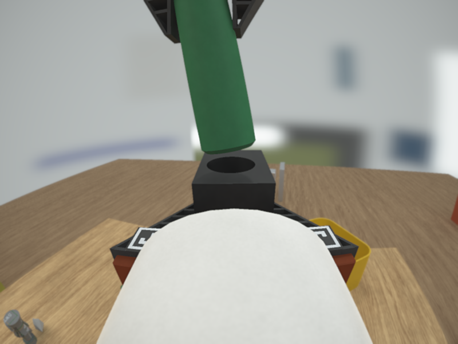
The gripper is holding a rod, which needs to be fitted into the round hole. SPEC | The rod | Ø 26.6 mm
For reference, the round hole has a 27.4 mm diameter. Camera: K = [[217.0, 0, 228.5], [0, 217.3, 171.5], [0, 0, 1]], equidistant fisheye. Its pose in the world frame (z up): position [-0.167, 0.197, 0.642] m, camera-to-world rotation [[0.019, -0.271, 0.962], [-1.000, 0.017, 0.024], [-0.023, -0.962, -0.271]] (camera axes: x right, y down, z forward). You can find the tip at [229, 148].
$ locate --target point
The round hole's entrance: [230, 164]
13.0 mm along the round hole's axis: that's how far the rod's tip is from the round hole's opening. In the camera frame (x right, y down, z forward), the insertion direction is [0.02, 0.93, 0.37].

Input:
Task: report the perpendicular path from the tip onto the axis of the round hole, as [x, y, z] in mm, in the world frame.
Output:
[13.9, -0.5, 1.5]

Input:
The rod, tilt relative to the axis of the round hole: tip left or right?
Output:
right

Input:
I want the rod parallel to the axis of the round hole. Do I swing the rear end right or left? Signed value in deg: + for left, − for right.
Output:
-10

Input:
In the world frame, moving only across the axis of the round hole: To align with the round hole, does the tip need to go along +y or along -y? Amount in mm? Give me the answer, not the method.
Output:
0.5 mm -y

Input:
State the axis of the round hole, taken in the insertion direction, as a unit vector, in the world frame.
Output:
[0.11, 0.01, -0.99]

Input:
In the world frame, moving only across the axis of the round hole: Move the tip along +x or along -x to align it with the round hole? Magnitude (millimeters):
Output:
13.9 mm +x

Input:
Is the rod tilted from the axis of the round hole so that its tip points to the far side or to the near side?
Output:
near side

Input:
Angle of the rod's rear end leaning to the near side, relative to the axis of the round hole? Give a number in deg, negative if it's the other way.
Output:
-7

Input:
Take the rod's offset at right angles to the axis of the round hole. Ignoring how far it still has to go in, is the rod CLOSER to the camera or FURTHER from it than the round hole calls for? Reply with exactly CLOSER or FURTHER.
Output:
CLOSER

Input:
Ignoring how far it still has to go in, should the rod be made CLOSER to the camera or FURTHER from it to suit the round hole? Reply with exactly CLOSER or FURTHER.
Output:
FURTHER
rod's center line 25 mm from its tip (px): [219, 97]
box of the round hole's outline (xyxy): [206, 156, 255, 173]
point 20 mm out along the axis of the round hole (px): [230, 128]
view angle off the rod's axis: 82 degrees
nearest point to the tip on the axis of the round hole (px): [230, 141]
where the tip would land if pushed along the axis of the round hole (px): [229, 173]
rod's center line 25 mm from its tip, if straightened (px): [228, 96]
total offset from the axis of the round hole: 13.9 mm
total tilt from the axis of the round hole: 12 degrees
